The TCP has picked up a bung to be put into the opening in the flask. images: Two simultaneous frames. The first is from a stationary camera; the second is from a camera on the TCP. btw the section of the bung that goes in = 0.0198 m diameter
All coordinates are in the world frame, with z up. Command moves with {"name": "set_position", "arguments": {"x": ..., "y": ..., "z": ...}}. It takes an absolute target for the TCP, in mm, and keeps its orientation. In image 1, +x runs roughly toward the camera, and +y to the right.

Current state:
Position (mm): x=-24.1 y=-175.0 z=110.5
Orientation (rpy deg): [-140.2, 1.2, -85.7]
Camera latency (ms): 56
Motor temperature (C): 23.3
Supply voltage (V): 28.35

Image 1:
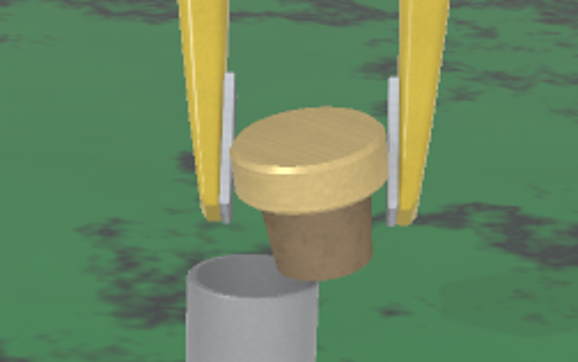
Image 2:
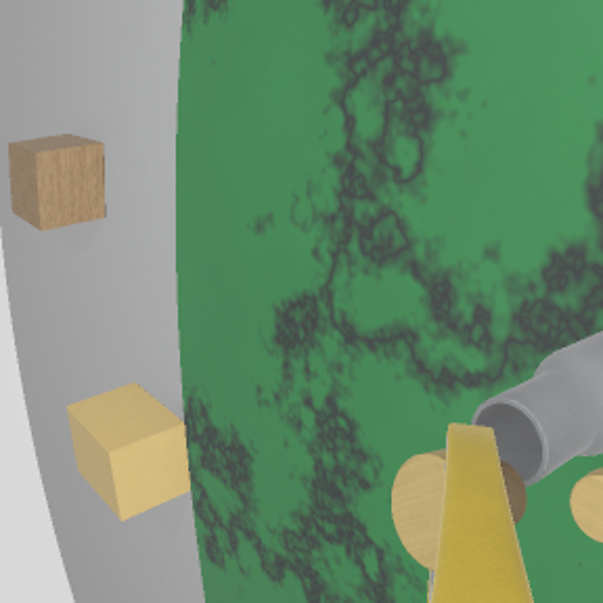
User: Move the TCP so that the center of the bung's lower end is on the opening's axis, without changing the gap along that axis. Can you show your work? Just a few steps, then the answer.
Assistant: Now at x=-24.1 y=-175.0 z=110.5
Move by x=3.0 y=-12.4 z=0.0
x: -24.1 + 3.0 = -21.1
y: -175.0 - 12.4 = -187.4
z: 110.5 + 0.0 = 110.5
So: {"name": "set_position", "arguments": {"x": -21.1, "y": -187.4, "z": 110.5}}

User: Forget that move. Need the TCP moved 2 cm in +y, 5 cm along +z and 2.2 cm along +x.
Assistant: {"name": "set_position", "arguments": {"x": -2.1, "y": -155.0, "z": 160.5}}
